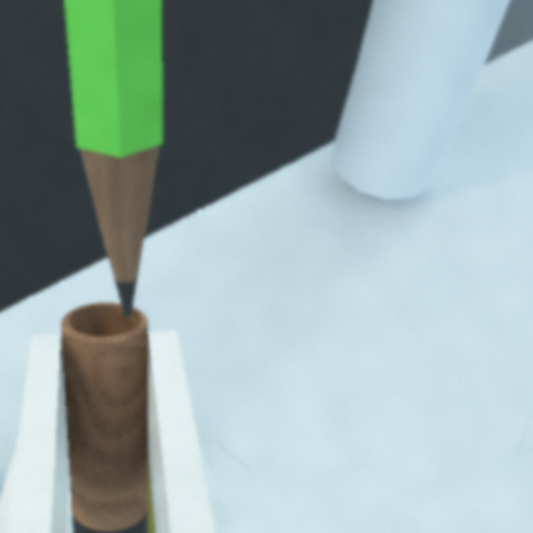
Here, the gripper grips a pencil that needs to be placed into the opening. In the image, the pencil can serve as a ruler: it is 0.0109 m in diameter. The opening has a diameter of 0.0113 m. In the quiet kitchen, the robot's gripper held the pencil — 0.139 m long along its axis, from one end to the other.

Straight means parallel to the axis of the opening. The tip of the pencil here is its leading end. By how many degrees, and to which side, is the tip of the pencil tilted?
2° to the right
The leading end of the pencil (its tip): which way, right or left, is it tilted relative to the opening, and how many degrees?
Right, 2°
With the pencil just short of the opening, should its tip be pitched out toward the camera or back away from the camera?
Out toward the camera
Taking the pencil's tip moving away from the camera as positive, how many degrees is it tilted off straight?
12°
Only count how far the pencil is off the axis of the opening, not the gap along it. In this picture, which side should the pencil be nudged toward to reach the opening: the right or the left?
It should be nudged toward the left.
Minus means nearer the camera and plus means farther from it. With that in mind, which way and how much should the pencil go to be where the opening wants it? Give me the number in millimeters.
+19.0 mm
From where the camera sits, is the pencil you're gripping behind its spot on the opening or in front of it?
In front
